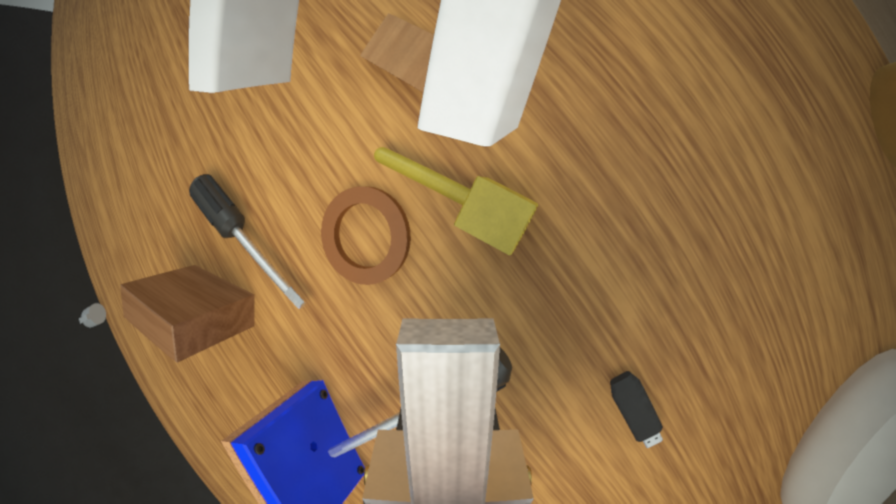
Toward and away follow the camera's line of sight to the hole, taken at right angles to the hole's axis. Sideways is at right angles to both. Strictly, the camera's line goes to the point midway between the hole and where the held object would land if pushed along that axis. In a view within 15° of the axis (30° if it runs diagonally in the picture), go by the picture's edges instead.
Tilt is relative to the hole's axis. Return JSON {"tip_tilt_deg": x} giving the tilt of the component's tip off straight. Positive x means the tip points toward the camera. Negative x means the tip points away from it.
{"tip_tilt_deg": -10}
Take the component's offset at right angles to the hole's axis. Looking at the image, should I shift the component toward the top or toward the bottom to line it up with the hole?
Shift it toward the top of the image.
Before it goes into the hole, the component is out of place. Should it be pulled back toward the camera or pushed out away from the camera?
Pulled back
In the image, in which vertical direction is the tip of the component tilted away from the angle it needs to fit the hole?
Down
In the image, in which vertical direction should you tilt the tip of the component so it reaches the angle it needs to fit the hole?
Up
